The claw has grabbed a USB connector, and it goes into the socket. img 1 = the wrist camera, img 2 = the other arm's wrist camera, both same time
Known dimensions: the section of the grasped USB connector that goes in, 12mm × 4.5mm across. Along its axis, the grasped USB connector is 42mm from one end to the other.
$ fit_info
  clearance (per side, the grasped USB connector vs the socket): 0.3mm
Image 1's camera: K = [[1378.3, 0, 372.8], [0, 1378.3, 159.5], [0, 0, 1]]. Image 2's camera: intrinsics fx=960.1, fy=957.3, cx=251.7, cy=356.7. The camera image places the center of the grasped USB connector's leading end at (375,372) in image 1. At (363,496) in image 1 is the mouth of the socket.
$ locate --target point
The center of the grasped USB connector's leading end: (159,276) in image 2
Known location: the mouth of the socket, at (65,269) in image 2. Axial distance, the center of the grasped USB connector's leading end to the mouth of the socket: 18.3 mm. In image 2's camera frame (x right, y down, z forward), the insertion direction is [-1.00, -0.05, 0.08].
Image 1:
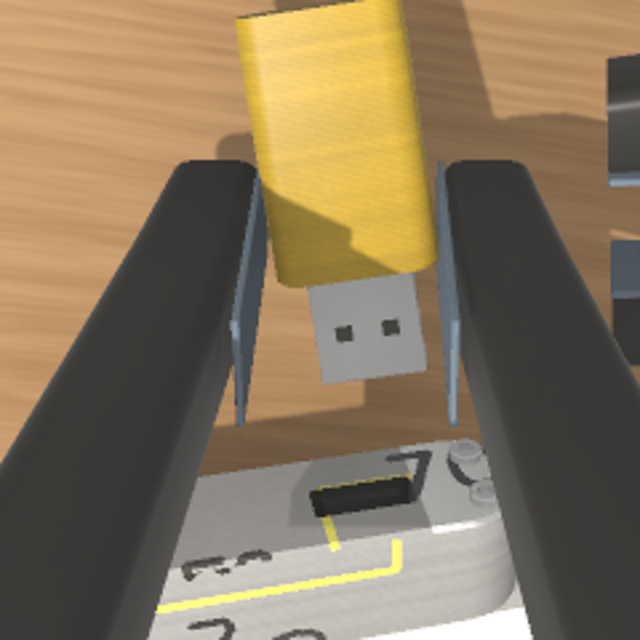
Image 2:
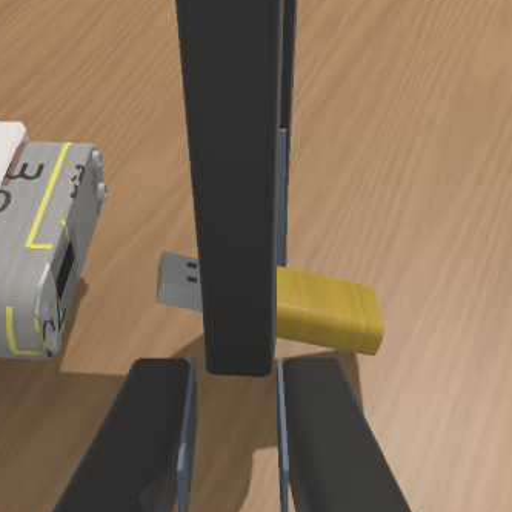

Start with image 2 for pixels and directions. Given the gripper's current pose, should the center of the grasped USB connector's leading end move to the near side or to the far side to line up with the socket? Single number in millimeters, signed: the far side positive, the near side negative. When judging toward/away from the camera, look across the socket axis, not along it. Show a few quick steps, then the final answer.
Image 2: tip at (159,276), socket at (65,269)
Image 1: tip at (375,372), socket at (363,496)
Let g be the gap along the axis, d the offset away from image 2's camera, and s the offset downward in image 2
s ≈ 0.4 mm
In image 2 it looks 17.2 mm out along the axis: 0.96 g + 0.27 d = 17.2
In image 1 it looks 1.5 mm across the axis (right is positive): -0.86 d + 0.5 s = 1.5
Solving: g = 18.3 mm, d = -1.5 mm
=> +1.5
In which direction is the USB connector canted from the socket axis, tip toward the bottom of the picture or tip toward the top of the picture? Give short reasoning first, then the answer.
Tip at (159,276)
30 mm back along its center line: (312,307)
If it were straight, that would be at (320,283)
The difference has a component of 25.5 px toward the bottom of the picture
At about 5.31 px/mm, that's 25.5 / 5.31 = 4.8 mm
Its rear end leans asin(4.8 / 30) = 9° that way, so its tip points toward the top of the picture
=> Up
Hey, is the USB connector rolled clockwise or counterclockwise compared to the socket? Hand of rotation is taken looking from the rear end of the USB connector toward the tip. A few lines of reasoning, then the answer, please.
Across its tip, its midline runs from (156,286) to (161,266)
Matched to the socket, that would run from (156,284) to (161,267)
So it's rolled about 13° clockwise
=> Clockwise
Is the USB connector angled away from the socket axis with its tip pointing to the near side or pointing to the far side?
Near side
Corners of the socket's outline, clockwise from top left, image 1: (307,490), (408,475), (418,501), (316,518)
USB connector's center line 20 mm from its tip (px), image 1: (348,203)
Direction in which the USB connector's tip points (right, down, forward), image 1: [0.15, 0.97, 0.17]
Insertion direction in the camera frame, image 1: [0.00, 0.90, 0.44]
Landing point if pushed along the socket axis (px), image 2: (63,271)
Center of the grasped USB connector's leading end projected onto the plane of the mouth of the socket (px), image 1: (375,498)
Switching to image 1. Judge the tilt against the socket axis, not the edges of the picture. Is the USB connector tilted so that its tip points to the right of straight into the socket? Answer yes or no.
yes
